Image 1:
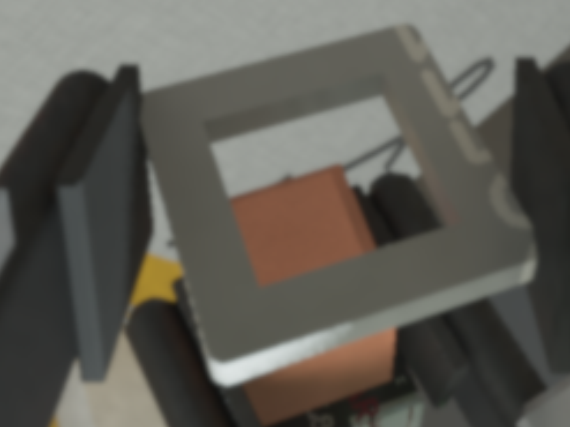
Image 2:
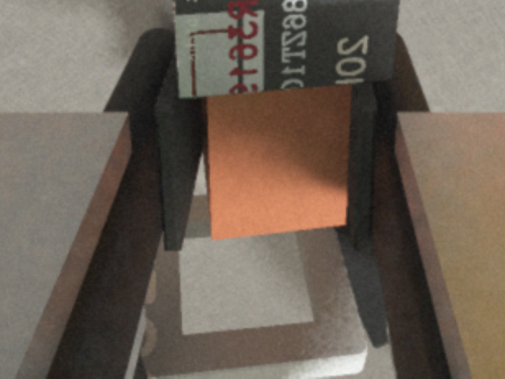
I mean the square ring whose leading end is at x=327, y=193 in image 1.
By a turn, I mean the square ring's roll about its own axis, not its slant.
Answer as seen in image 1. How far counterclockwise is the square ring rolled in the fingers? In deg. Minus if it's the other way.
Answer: 20

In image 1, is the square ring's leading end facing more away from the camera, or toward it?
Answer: away
